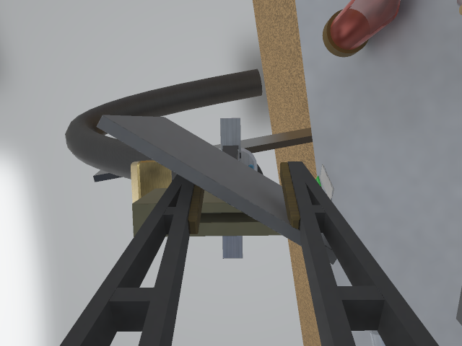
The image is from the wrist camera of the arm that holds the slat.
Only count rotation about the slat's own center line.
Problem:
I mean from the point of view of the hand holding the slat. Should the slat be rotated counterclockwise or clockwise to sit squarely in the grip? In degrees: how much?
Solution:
counterclockwise, 31.6°
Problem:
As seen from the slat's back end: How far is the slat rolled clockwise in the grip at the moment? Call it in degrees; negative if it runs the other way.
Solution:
+31.6
